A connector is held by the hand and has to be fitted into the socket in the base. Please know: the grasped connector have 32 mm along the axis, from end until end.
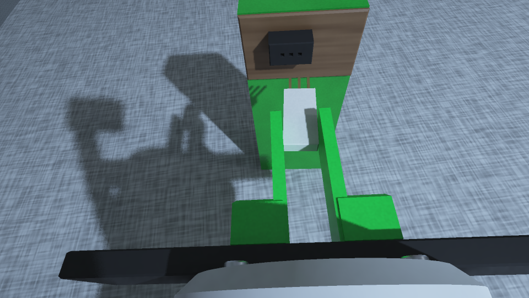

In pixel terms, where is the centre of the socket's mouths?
(290, 54)
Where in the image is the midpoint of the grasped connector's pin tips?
(299, 78)
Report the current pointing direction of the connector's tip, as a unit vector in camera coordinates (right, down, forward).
[0.05, -0.85, 0.52]
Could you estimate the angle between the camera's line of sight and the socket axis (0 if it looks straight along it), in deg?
38°
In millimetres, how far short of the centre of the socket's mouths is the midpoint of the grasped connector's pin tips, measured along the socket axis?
9.6 mm
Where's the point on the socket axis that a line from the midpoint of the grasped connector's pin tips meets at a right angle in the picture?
(291, 71)
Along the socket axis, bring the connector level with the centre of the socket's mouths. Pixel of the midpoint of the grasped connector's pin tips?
(297, 62)
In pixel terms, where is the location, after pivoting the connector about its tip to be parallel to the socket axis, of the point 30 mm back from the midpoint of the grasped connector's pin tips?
(304, 141)
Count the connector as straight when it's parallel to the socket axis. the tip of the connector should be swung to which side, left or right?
left
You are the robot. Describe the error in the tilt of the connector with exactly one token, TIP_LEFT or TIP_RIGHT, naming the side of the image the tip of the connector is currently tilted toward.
TIP_RIGHT
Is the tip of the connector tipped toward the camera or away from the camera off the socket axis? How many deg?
toward, 1°
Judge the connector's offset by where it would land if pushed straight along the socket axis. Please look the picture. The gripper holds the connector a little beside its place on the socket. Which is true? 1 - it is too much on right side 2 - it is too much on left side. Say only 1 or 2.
1
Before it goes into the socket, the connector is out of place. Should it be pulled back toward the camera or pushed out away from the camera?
Pulled back
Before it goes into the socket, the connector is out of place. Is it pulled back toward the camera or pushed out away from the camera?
Pushed out
